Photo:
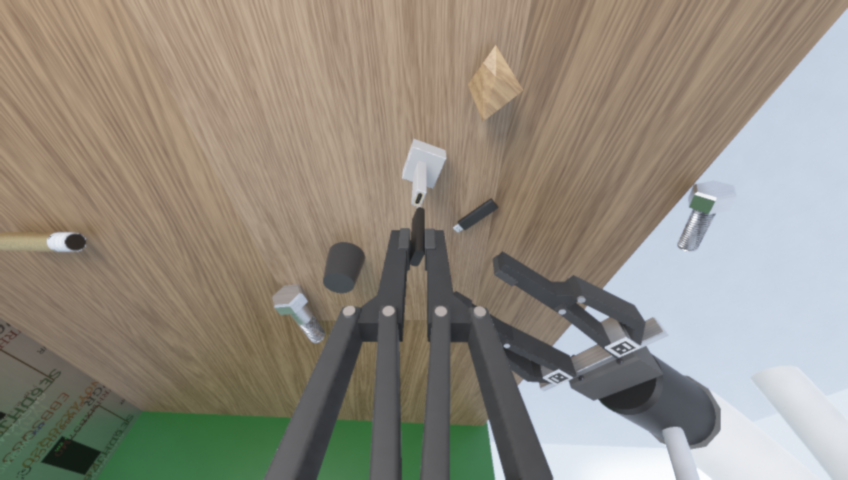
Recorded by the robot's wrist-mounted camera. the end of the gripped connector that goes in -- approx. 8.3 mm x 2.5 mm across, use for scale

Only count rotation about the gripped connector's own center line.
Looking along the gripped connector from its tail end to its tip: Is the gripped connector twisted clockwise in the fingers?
yes
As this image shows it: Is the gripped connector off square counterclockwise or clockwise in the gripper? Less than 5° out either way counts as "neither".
clockwise
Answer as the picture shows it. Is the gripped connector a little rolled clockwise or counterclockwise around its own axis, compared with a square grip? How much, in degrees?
clockwise, 20°
